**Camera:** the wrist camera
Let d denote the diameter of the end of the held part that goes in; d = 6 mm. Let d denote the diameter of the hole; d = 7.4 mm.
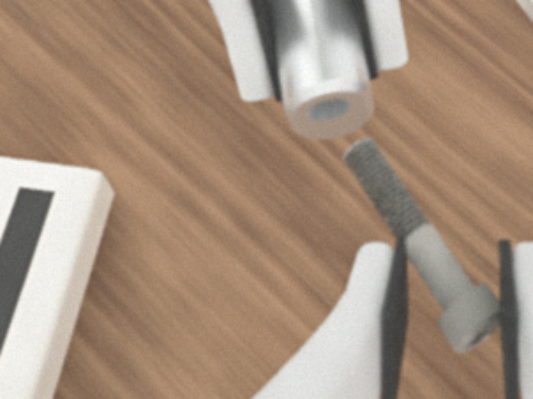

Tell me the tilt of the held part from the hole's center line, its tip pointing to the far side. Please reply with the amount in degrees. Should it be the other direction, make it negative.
1
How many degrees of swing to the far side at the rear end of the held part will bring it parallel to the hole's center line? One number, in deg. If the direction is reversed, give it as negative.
1
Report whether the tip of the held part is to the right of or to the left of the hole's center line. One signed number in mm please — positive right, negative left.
4
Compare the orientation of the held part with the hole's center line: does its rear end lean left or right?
right
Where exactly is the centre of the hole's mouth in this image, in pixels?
(328, 109)
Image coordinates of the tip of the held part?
(357, 149)
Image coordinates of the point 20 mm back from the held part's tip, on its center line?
(425, 249)
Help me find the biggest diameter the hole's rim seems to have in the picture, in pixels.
44 px
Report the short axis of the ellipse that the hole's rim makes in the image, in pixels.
19 px
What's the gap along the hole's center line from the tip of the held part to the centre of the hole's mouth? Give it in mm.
8 mm
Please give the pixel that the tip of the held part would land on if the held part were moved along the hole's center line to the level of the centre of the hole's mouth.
(349, 104)
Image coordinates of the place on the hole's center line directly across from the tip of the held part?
(336, 155)
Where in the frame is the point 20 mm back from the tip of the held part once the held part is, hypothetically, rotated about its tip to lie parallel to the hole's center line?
(381, 270)
